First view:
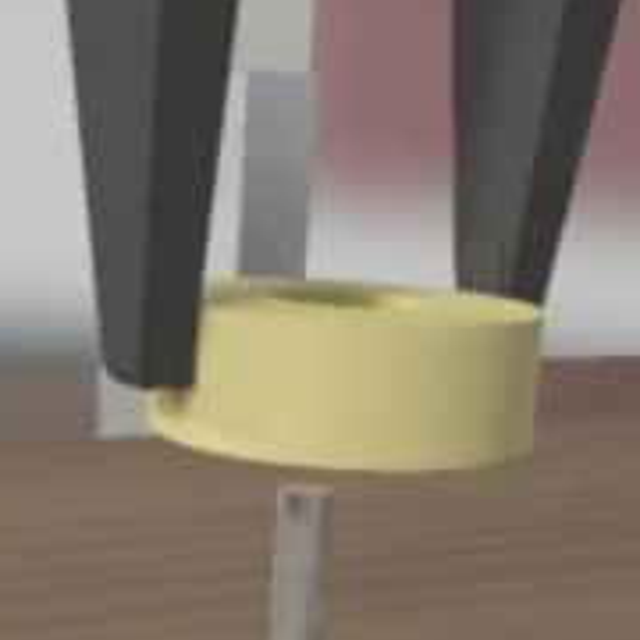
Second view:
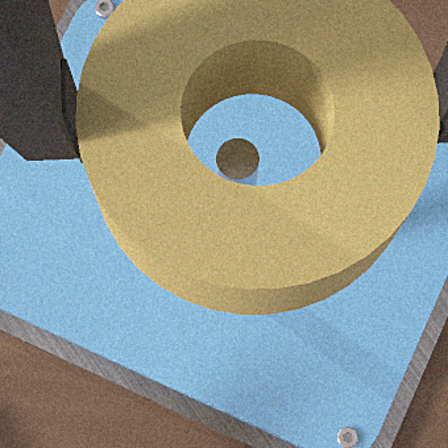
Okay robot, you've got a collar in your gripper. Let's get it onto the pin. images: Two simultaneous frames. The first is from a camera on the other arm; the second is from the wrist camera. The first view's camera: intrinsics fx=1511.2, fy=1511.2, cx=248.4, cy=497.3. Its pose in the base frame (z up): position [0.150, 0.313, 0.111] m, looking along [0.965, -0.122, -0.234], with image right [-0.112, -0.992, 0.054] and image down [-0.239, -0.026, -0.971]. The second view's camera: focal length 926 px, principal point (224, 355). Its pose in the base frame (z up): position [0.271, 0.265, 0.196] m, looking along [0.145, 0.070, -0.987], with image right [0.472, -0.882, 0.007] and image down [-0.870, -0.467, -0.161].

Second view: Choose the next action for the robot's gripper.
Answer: It's lined up and straight, so push it straight on.
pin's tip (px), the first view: (305, 489)
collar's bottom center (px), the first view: (337, 430)
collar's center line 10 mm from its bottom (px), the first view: (344, 341)
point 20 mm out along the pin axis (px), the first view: (317, 313)
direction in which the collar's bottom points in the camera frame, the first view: [-0.06, 0.97, 0.23]
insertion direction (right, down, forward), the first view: [-0.05, 0.97, 0.23]
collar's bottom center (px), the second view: (252, 158)
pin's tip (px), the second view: (237, 158)
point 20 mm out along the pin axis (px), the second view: (241, 96)
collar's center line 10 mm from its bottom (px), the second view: (256, 128)
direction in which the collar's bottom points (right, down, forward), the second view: [-0.01, 0.16, 0.99]
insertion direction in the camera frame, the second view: [-0.01, 0.16, 0.99]
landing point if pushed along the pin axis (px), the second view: (251, 177)
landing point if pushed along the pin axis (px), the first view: (333, 493)

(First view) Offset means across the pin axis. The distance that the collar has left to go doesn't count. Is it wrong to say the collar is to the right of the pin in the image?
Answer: No
